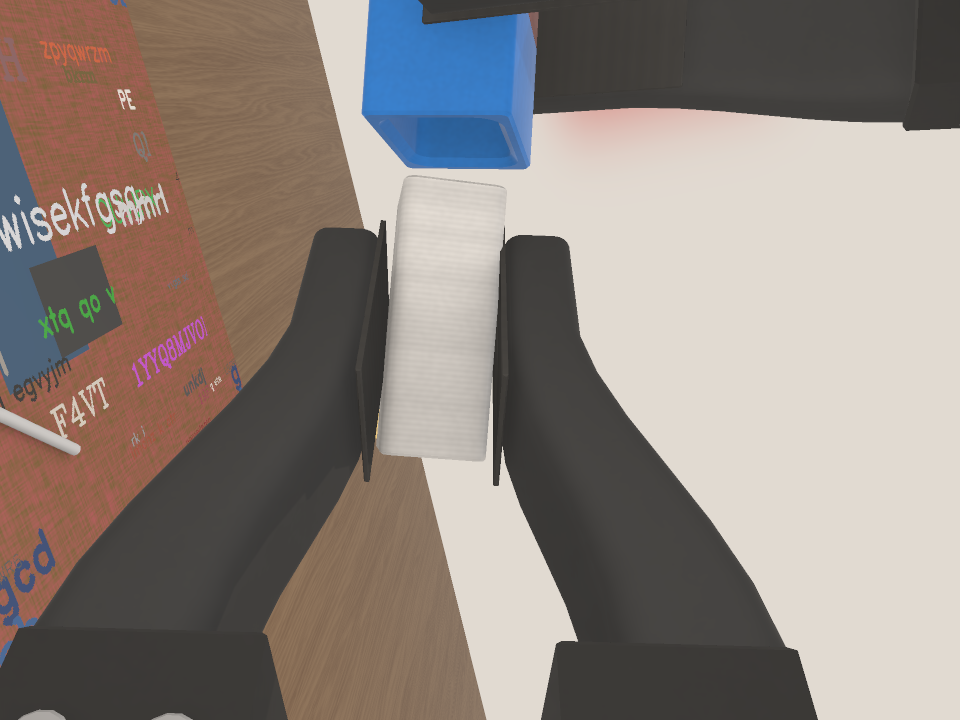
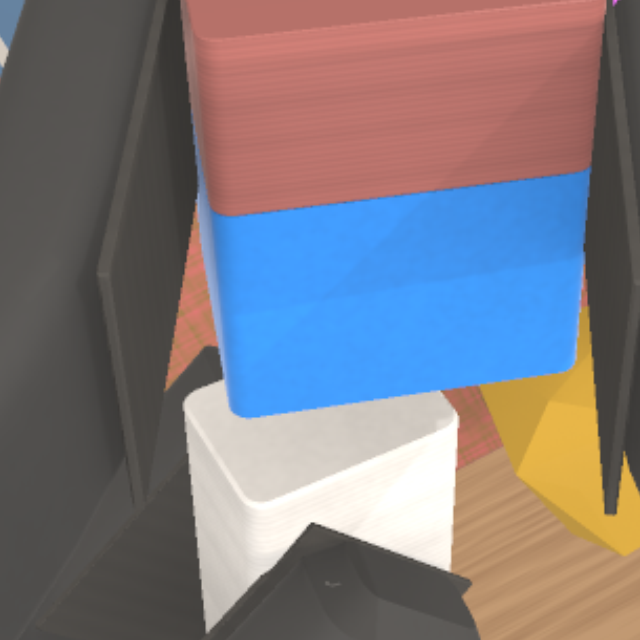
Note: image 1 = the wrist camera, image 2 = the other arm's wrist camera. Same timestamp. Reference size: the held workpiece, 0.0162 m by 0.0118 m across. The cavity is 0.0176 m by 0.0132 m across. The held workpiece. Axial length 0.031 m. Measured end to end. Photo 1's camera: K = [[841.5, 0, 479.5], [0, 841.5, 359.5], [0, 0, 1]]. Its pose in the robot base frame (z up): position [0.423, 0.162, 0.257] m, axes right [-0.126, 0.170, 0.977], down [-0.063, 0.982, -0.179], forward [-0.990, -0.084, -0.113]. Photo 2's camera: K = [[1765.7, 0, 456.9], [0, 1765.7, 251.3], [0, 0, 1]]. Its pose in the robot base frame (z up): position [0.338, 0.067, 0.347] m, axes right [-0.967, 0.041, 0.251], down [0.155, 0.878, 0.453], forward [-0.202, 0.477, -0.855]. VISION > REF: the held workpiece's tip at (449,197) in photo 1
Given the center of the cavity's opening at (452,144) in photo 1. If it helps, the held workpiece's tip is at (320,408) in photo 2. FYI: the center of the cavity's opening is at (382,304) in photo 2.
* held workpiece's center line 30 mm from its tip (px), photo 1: (428,445)
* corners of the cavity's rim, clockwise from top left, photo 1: (382,120), (493,120), (512,165), (418,164)
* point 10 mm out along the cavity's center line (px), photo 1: (447,222)
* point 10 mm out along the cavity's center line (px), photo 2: (383,408)
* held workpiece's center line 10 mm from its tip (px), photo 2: (323,502)
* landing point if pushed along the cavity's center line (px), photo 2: (316,324)
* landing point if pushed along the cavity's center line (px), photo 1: (453,132)
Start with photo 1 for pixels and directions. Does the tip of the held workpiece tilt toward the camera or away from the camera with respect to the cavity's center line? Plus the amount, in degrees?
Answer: away, 1 degree
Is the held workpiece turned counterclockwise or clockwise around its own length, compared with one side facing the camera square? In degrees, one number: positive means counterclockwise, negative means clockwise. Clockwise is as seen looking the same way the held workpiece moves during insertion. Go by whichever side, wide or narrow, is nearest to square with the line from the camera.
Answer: -5
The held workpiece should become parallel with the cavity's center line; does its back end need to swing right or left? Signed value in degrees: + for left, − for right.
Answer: -1
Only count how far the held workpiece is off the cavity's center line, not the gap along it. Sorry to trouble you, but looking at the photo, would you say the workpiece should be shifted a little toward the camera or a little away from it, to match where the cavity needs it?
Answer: away
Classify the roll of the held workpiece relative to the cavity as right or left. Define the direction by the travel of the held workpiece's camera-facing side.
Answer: right
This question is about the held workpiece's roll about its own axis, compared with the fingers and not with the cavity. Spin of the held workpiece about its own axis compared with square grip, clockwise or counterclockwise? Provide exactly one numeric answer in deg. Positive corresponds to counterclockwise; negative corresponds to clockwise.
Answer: -7
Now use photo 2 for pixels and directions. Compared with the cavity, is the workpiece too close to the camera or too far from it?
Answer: Too close
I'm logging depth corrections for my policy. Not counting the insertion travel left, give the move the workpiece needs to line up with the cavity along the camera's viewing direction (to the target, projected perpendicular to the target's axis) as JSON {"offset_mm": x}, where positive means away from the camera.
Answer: {"offset_mm": 2}
